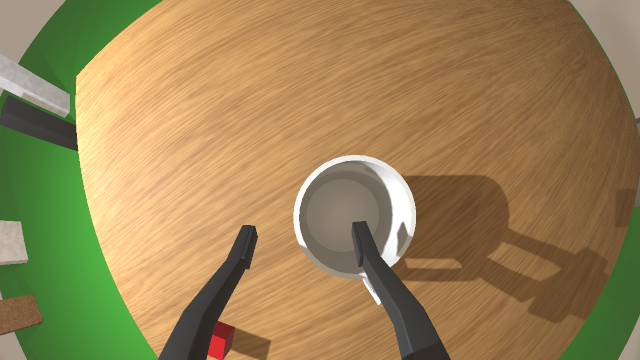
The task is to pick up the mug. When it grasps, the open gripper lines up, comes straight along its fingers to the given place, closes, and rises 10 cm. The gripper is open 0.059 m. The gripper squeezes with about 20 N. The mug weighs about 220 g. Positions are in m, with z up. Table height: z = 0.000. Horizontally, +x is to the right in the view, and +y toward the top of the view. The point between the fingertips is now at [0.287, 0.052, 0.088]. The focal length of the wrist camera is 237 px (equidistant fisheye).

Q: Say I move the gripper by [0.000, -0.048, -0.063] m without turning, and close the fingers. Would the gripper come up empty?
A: Yes
